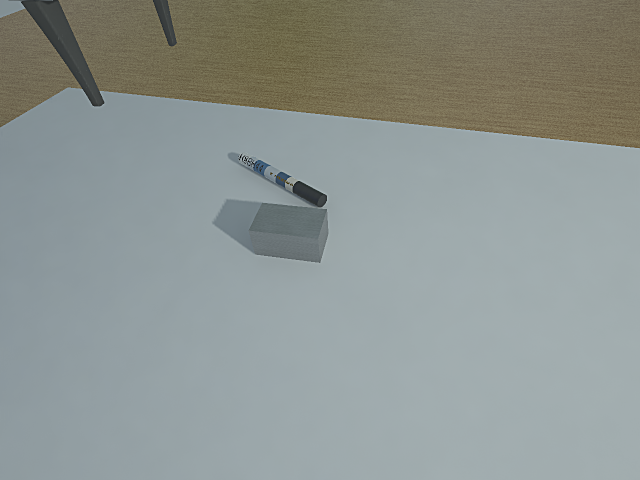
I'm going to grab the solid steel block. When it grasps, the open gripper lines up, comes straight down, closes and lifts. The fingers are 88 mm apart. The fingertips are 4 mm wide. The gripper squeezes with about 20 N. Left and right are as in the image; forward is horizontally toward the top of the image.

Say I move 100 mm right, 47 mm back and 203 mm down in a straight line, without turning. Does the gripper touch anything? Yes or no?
Yes
